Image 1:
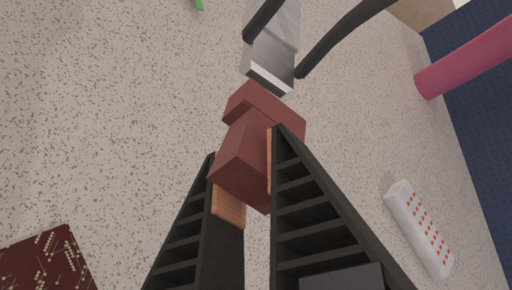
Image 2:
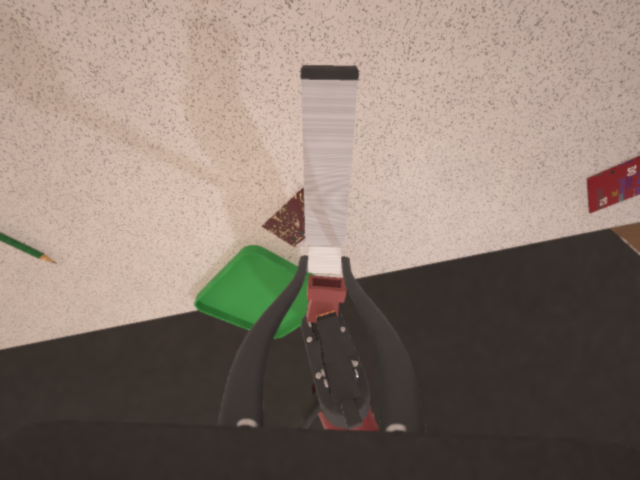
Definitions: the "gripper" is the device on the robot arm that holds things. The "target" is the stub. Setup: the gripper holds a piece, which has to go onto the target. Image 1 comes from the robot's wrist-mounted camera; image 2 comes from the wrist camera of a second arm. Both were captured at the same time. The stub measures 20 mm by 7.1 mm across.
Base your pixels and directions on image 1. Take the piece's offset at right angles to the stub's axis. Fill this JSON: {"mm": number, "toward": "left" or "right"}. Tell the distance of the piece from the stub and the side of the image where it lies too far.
{"mm": 1.6, "toward": "right"}
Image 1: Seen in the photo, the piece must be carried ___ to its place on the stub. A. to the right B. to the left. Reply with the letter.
B
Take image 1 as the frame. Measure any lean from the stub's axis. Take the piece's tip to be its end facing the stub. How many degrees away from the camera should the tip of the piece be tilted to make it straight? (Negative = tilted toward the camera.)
-3°
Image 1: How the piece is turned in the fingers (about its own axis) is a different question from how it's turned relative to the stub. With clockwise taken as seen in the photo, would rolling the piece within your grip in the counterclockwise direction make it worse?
Yes
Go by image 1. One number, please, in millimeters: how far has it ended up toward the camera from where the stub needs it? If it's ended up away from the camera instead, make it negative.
-1.7 mm
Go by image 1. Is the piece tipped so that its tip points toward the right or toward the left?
Its tip points toward the right.
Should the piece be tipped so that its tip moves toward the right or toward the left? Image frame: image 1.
Its tip should move toward the left.
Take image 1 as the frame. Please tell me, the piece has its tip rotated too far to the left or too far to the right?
Too far to the right.
